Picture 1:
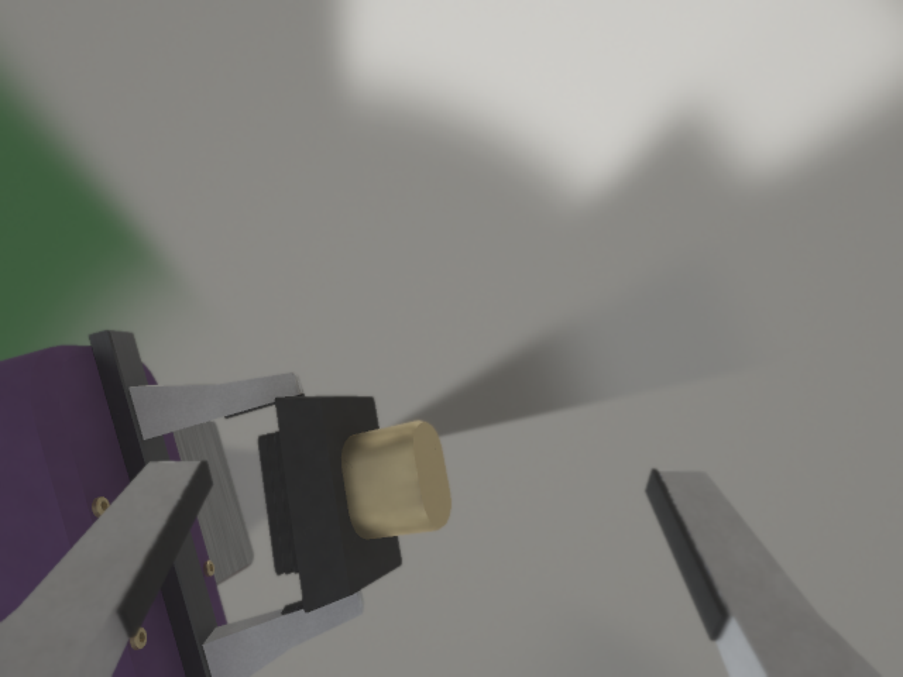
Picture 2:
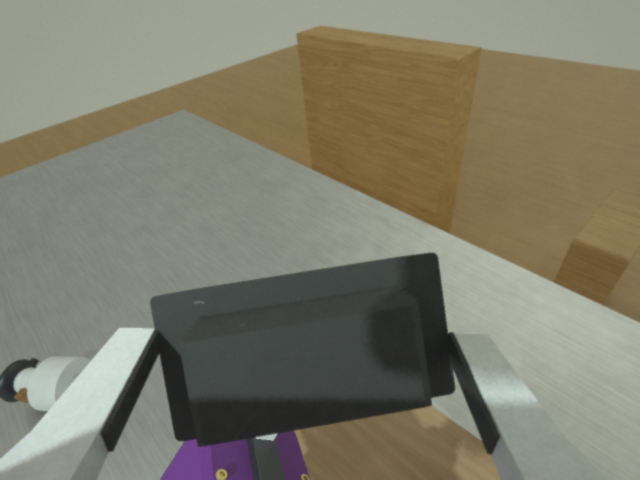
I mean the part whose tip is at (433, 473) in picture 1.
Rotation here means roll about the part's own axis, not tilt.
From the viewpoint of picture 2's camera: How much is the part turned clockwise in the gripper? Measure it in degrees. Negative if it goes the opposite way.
-10

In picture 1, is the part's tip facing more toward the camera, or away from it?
Toward
